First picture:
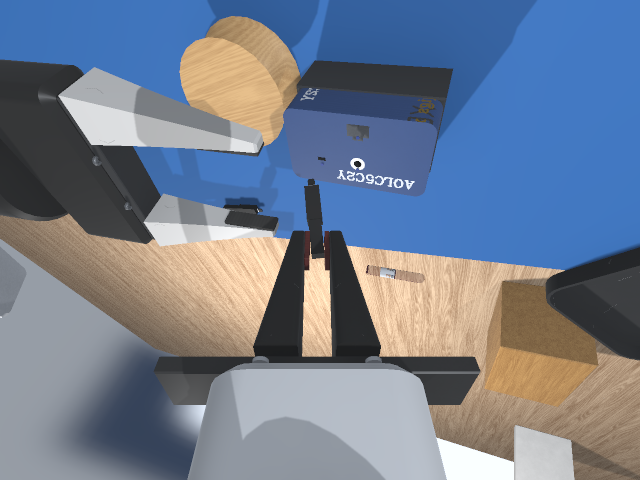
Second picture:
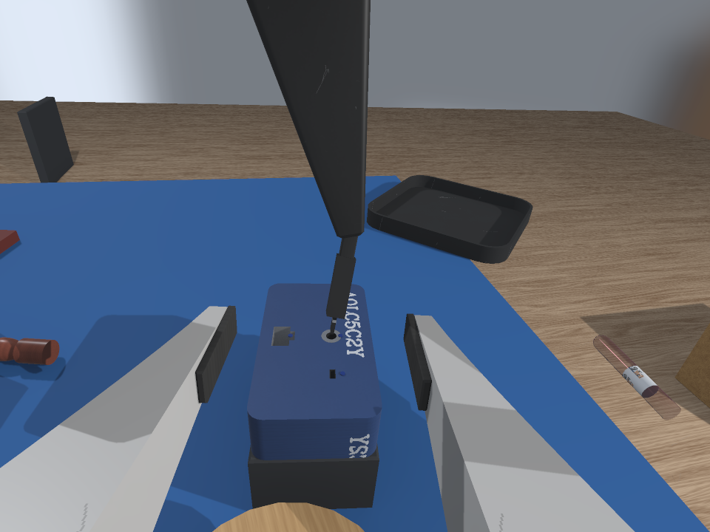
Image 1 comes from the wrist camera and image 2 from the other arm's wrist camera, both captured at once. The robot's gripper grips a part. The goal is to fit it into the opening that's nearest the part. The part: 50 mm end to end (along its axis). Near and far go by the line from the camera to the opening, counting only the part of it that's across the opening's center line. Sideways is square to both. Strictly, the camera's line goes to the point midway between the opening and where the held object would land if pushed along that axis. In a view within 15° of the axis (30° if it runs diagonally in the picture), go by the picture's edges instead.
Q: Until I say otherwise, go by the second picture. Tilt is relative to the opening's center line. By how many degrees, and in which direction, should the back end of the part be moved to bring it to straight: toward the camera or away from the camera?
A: 24°, toward the camera

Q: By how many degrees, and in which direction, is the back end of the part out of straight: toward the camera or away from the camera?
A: 24°, away from the camera

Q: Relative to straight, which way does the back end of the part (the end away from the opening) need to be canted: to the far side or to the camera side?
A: Camera side

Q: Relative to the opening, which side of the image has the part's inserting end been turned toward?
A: Left

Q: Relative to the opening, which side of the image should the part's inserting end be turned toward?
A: Right

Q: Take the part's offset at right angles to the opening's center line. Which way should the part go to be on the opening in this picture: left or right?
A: right
